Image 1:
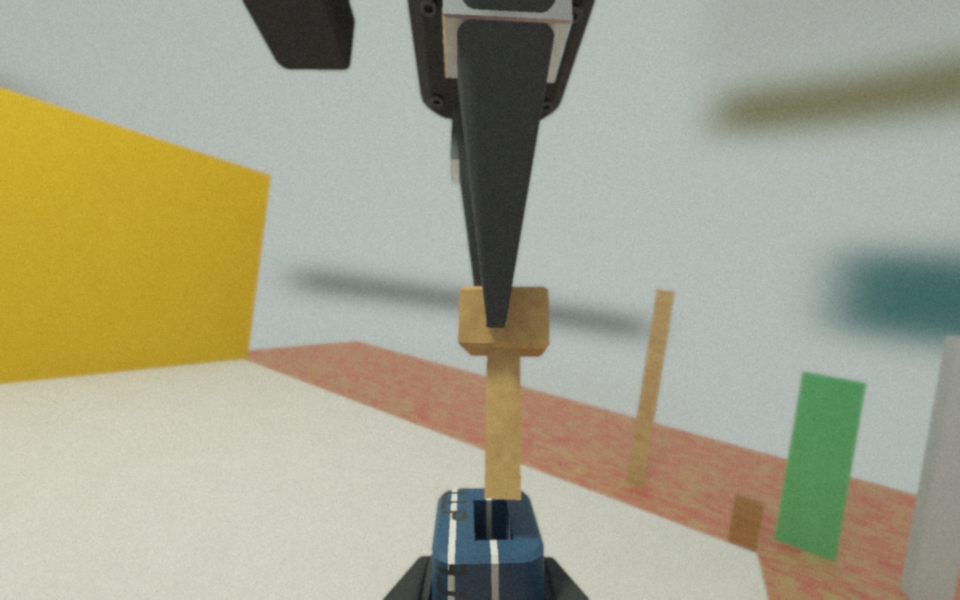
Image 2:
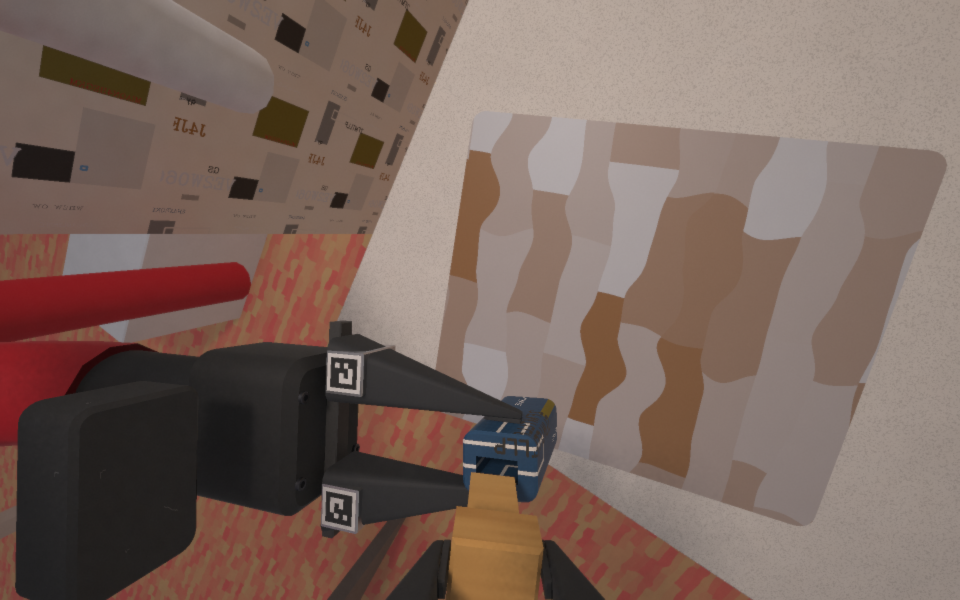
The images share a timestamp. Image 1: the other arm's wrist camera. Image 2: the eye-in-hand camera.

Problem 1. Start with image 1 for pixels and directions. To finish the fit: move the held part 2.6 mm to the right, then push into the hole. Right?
Not yet. That move goes the wrong way. Tilt the held part's rear end 17° nearer to the camera, pivoting on its tip. Twist it 7° anticlockwise, as seen from its rear end. Shift the held part 2.6 mm to the left. Then slide it straight in.
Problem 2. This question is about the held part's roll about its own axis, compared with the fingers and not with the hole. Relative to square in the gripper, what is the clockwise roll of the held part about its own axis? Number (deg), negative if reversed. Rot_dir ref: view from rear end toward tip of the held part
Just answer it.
7
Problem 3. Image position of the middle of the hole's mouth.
(491, 518)
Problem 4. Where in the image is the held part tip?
(503, 491)
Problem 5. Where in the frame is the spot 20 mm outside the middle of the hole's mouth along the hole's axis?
(491, 431)
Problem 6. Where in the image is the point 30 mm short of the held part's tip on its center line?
(504, 357)
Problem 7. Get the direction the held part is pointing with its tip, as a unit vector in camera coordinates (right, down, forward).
[-0.02, 0.97, -0.25]
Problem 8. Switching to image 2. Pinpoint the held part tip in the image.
(491, 485)
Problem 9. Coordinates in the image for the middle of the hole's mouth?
(496, 470)
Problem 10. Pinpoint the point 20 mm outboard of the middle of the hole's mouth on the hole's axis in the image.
(478, 497)
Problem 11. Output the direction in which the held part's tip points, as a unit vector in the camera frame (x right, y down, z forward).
[0.03, -0.02, 1.00]
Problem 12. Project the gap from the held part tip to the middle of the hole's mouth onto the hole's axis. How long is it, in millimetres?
6.3 mm
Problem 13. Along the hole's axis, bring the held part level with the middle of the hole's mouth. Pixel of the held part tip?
(496, 477)
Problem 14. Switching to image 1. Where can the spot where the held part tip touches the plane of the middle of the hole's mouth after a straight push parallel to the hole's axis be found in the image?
(503, 518)
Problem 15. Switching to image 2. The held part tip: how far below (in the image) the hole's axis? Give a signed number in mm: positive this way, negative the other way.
2.7
